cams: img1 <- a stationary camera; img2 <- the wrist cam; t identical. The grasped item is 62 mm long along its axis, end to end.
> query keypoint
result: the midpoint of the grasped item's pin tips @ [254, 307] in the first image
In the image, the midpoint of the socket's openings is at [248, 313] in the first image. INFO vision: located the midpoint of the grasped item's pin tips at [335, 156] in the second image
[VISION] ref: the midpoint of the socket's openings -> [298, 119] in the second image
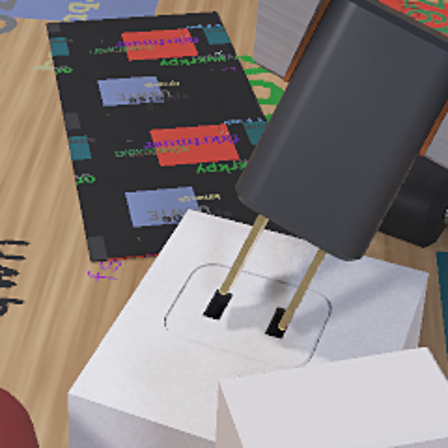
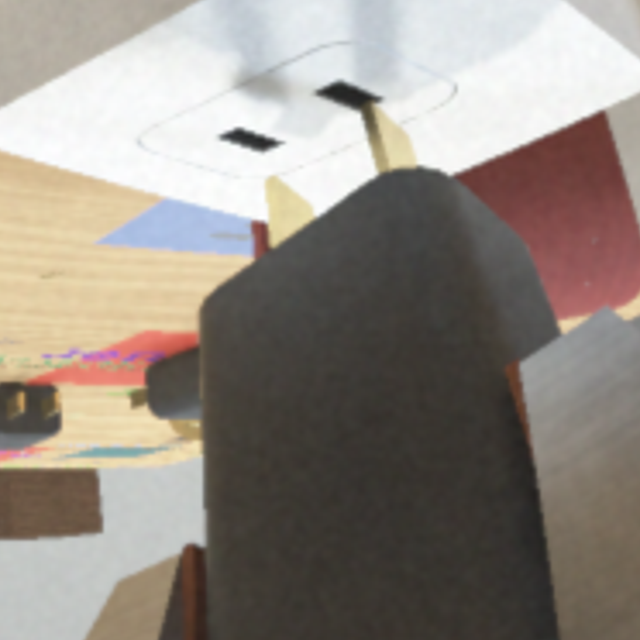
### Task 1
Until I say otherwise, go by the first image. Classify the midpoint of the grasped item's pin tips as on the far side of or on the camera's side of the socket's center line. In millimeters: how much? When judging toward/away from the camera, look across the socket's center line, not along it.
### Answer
Camera's side, 3.1 mm
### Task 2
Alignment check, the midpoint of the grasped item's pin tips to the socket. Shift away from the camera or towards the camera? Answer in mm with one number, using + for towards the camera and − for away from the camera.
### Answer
-3.1
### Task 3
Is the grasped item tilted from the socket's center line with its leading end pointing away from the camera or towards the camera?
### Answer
Towards
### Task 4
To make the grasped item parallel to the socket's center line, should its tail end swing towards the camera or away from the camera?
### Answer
Towards
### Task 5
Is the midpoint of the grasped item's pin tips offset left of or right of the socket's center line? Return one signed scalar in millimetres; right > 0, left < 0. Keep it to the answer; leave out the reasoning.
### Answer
+1.0
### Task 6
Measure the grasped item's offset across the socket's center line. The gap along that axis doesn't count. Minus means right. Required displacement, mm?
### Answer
1.0 mm
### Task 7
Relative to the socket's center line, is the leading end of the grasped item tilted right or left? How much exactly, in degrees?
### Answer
Left, 23.2 deg
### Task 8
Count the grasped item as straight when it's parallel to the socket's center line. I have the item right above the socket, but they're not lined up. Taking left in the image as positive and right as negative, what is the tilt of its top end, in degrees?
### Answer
-23.2°
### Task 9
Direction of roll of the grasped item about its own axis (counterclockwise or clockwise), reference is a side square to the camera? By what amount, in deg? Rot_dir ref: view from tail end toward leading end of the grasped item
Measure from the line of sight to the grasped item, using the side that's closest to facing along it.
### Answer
Clockwise, 3.8 deg
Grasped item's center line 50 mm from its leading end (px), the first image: [375, 77]
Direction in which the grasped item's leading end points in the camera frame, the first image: [-0.44, 0.89, 0.13]
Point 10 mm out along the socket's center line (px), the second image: [314, 210]
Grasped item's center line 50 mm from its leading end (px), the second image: [426, 595]
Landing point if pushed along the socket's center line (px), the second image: [328, 118]
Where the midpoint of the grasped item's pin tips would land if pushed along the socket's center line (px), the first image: [253, 325]
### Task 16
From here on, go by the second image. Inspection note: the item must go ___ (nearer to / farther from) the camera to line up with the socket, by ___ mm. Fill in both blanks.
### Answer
Nearer to, 1.3 mm
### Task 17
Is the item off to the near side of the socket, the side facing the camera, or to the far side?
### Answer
far
